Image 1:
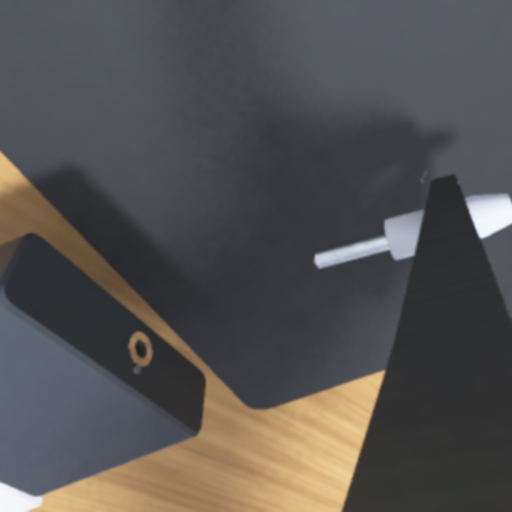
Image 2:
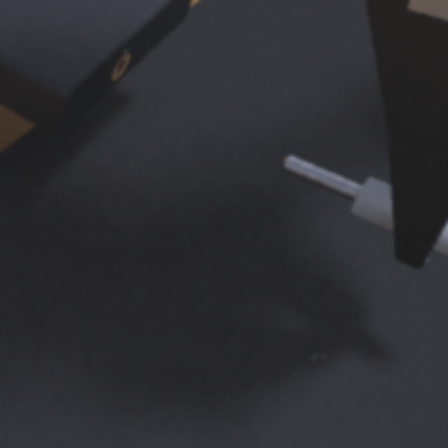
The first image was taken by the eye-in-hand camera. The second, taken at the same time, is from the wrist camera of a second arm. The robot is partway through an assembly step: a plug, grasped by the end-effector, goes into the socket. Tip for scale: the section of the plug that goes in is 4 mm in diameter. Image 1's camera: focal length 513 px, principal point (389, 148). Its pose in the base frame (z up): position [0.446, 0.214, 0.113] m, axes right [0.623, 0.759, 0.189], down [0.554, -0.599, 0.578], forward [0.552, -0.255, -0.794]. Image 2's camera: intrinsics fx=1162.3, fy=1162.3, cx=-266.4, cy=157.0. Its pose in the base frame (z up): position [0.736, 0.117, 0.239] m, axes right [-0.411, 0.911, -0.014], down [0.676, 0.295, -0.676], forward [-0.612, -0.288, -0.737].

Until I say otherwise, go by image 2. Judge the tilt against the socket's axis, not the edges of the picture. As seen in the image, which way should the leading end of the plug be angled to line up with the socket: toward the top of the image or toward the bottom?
top
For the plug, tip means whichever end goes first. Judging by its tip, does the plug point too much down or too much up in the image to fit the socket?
down
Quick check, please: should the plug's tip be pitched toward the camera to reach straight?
Yes
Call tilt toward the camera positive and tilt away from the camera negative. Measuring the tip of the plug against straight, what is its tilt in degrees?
-6.0°
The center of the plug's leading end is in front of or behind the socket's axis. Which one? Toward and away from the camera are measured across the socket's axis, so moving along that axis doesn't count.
behind
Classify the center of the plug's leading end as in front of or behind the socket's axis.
behind
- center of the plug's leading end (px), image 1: (315, 259)
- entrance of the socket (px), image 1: (141, 348)
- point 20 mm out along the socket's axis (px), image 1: (220, 317)
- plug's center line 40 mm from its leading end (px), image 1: (488, 213)
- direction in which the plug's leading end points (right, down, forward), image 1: [-0.95, 0.28, 0.15]
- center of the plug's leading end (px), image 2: (285, 162)
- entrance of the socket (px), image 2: (120, 66)
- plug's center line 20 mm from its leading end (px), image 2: (370, 199)
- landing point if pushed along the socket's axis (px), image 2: (121, 74)
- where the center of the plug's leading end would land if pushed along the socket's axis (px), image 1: (139, 330)
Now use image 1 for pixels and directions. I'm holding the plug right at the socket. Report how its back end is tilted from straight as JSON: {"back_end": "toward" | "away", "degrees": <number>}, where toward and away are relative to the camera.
{"back_end": "toward", "degrees": 4.7}
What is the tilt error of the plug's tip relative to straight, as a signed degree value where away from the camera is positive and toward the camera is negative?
+4.7°
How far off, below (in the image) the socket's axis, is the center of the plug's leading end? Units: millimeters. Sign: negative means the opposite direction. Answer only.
-4.1
